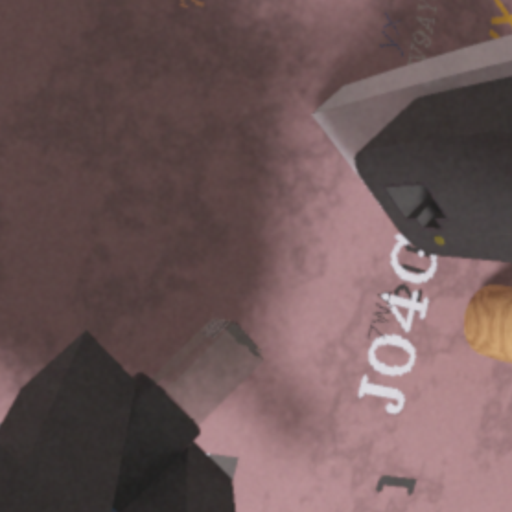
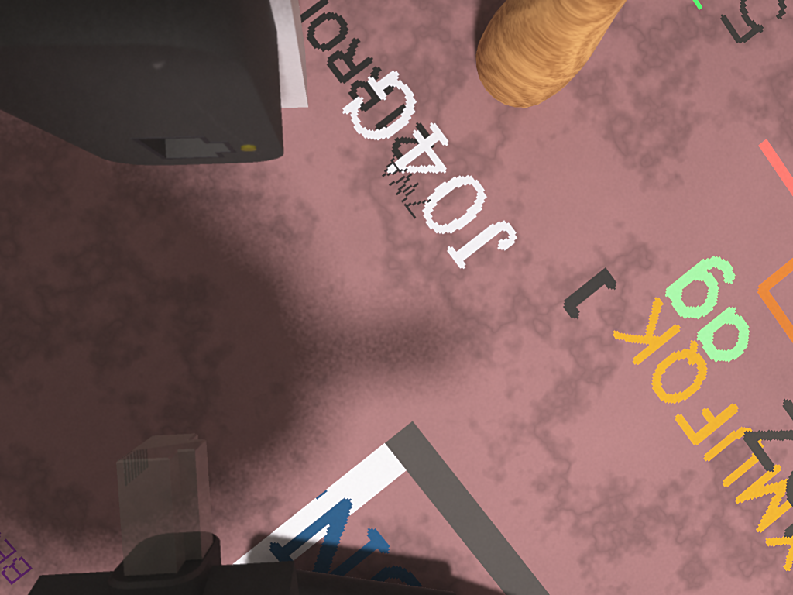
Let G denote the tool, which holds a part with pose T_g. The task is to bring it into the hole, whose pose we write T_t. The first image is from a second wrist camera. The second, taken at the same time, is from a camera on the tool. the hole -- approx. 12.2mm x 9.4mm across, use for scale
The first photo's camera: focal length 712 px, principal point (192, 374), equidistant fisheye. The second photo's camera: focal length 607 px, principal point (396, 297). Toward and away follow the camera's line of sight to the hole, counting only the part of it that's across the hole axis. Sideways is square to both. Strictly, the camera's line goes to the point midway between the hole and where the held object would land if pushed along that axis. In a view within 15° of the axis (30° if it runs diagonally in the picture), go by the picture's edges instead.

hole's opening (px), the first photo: (415, 202)
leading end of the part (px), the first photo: (237, 333)
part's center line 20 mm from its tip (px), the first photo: (147, 422)
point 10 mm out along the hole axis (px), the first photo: (379, 238)
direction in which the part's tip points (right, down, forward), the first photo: [0.71, -0.70, 0.09]
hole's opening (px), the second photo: (181, 148)
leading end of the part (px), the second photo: (159, 445)
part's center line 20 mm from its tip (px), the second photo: (169, 590)
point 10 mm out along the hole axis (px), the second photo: (186, 224)
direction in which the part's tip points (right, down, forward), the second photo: [-0.05, -1.00, -0.05]
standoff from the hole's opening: 39 mm
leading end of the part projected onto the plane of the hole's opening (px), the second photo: (139, 150)
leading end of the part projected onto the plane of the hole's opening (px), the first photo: (395, 177)
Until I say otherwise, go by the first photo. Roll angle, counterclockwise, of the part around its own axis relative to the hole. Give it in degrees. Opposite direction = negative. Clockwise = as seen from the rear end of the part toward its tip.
5
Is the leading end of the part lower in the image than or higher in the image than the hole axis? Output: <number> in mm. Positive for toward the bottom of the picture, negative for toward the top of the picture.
-5
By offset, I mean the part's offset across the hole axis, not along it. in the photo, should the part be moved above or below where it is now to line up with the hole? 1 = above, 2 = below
2
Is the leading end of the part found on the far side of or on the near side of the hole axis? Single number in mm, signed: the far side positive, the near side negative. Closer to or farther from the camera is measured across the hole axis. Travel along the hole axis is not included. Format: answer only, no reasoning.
-2
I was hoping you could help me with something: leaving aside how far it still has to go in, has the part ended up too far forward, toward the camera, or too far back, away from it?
forward
